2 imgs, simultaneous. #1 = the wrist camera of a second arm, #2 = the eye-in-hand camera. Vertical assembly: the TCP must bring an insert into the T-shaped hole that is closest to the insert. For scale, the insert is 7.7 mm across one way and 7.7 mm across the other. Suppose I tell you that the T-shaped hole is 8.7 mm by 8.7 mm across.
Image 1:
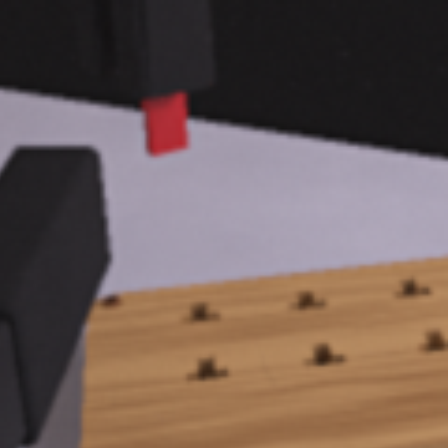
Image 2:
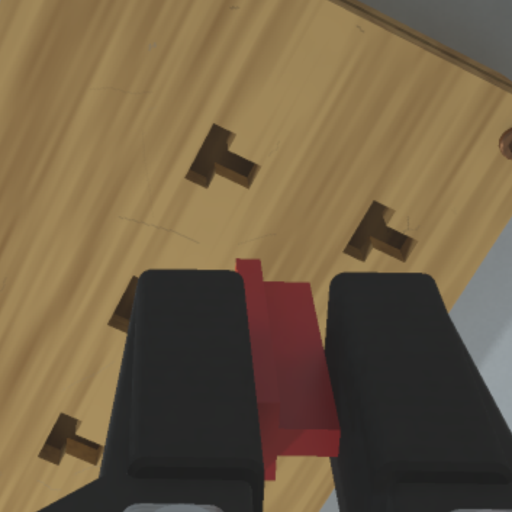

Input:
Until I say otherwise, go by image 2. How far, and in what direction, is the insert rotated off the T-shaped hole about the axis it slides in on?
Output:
25 degrees counterclockwise
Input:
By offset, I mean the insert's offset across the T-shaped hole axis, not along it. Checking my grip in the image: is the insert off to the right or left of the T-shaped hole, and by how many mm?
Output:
Right, 2.9 mm
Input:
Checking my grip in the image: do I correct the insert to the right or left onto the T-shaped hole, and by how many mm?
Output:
Left, 2.9 mm
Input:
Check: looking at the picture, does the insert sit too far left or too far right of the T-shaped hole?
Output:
Too far right
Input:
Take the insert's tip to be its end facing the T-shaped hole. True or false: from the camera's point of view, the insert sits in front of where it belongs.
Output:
True
